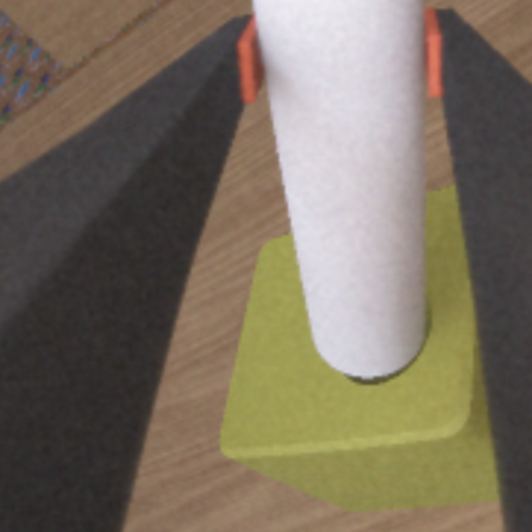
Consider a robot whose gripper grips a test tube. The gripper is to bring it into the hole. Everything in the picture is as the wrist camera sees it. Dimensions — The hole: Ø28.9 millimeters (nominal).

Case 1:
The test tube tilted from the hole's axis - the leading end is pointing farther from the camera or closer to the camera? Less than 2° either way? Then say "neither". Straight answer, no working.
farther
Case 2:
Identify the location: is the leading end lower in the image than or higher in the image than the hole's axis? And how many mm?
lower, 1.7 mm
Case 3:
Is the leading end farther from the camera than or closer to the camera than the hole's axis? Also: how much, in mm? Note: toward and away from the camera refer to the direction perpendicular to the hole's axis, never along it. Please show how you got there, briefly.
Leading end at (369, 330), hole at (382, 331)
Gap along the axis ≈ 7.6 mm
Pushed straight in, it lands at (387, 343)
Its miss has a component of 10.7 px closer to the camera
Scale that way ≈ 2.93 px/mm
Offset = 10.7 / 2.93 = 3.7 mm
Final answer: closer, 3.7 mm
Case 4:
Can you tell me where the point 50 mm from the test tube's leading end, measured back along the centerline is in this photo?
(356, 196)
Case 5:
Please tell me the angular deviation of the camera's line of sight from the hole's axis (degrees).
44°
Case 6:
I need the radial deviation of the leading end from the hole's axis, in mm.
4.0 mm
